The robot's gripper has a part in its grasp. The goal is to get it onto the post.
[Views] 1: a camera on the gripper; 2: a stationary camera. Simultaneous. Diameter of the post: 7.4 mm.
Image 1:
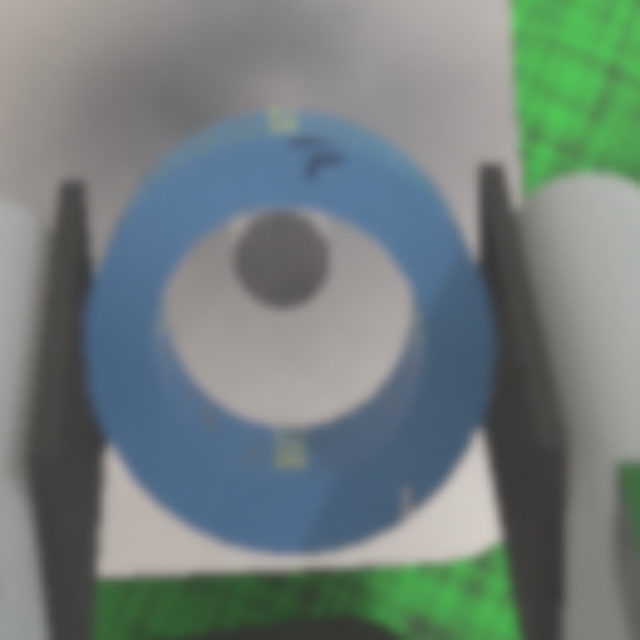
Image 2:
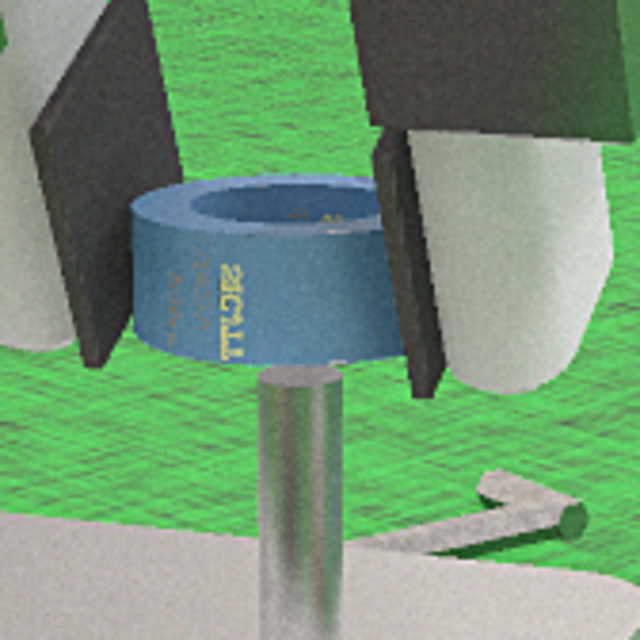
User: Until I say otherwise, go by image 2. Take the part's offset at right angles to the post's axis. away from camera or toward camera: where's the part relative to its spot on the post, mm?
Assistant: toward camera, 1.6 mm

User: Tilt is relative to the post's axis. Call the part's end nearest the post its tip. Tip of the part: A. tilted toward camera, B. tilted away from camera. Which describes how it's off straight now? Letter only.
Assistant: A

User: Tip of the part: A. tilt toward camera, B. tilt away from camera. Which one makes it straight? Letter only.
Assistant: B

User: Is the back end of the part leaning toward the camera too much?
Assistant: No
